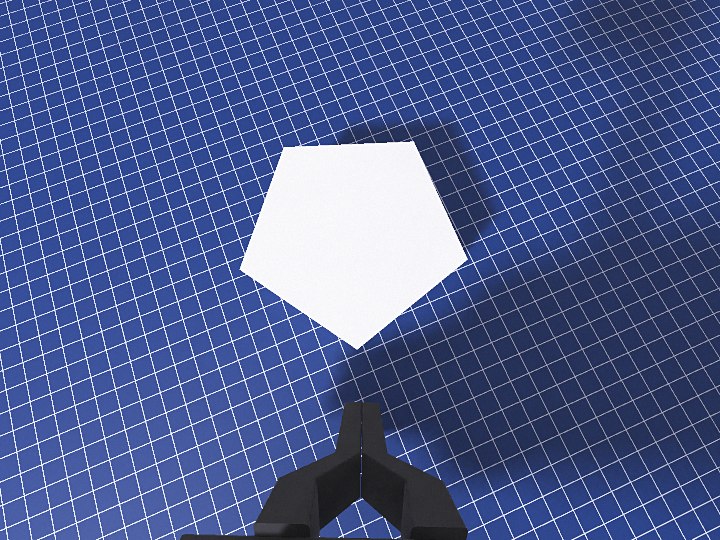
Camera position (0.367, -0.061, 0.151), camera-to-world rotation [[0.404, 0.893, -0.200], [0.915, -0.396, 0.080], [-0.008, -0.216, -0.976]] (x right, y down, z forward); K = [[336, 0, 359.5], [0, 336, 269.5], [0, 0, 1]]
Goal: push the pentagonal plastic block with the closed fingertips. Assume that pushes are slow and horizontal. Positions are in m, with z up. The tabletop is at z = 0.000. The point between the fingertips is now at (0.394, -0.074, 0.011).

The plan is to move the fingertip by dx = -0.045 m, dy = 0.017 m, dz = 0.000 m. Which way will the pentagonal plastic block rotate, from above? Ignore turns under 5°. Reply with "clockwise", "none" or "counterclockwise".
none

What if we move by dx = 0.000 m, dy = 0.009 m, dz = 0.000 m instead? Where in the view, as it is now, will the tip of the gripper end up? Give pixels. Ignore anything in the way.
(382, 414)

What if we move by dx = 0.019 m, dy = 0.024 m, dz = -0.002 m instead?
(438, 445)
